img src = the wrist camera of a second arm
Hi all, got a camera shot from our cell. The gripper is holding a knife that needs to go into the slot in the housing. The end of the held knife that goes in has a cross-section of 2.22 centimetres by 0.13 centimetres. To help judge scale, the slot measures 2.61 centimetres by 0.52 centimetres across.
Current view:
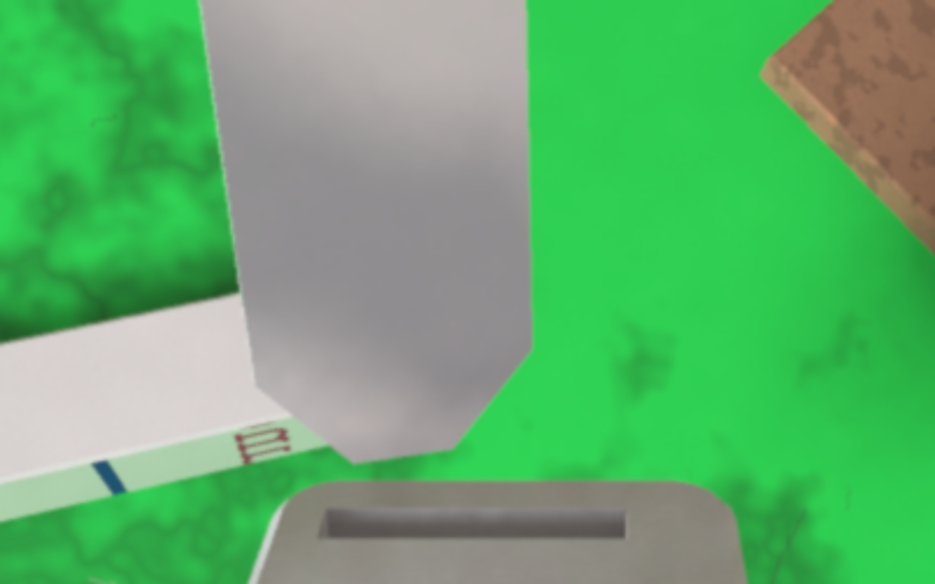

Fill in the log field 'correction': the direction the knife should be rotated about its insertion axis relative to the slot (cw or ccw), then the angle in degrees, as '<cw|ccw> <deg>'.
cw 18.2

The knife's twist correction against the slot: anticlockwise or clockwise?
The twist correction is clockwise.

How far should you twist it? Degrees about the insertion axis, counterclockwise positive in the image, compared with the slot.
-18.2

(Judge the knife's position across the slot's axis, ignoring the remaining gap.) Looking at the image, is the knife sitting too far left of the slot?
Yes
